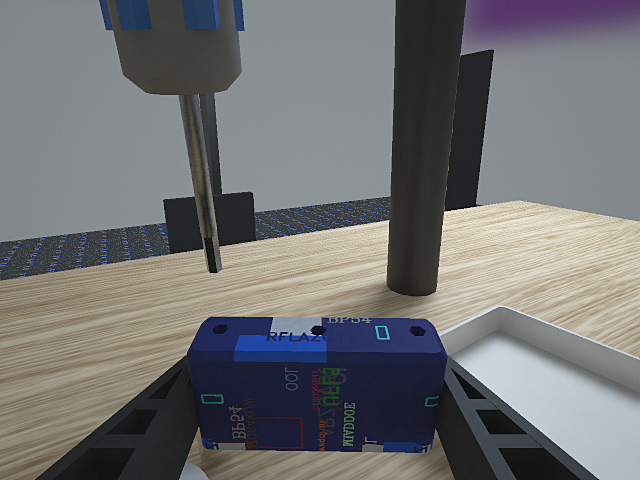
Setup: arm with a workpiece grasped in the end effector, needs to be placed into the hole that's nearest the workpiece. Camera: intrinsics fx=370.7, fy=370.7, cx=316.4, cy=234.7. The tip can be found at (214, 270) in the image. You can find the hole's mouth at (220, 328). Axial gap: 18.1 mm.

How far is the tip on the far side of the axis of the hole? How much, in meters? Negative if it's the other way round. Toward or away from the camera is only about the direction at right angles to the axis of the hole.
-0.0010
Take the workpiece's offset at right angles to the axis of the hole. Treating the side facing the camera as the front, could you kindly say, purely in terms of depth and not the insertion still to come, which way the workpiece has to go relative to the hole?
Toward the back
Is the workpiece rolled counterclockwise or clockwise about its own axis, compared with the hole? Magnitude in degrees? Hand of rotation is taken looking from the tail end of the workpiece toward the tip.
Hard to tell from this view: probably between 7° clockwise and 21° counterclockwise. A closer look or another angle would help.
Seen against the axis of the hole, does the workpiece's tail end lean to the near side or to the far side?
near side
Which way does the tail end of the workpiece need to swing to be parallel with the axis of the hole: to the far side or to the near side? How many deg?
4° to the far side
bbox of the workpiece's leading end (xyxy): [207, 266, 222, 273]
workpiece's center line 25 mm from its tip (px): (199, 171)
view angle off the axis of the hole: 54°
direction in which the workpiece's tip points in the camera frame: [0.00, 0.89, 0.46]
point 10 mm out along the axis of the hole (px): (215, 296)
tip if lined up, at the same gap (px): (212, 268)
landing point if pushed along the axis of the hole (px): (222, 330)
